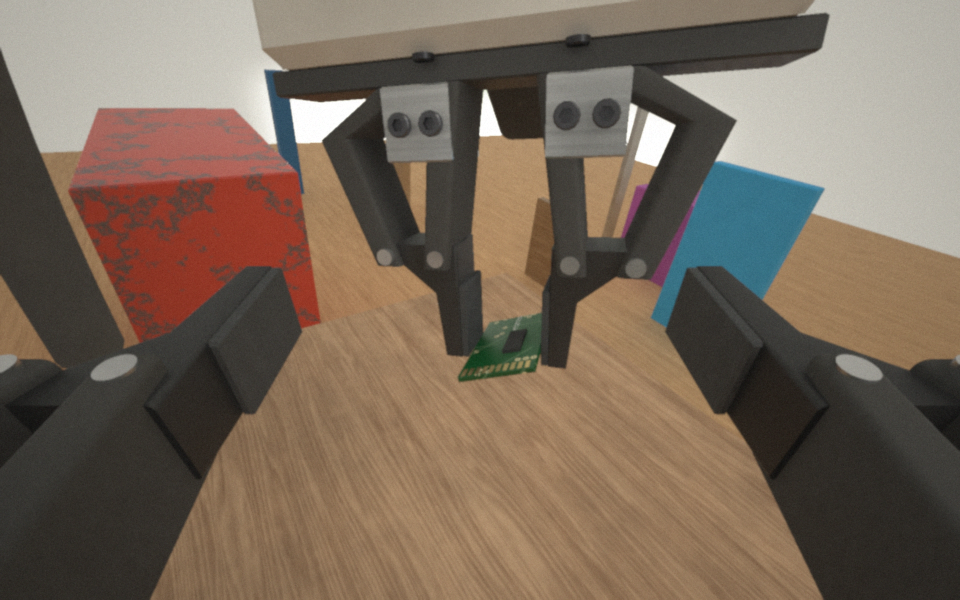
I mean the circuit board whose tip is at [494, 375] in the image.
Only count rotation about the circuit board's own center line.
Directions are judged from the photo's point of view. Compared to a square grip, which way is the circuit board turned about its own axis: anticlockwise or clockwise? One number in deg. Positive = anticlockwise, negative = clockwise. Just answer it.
16
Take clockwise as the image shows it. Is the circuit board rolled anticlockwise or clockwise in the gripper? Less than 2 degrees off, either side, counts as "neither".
Anticlockwise
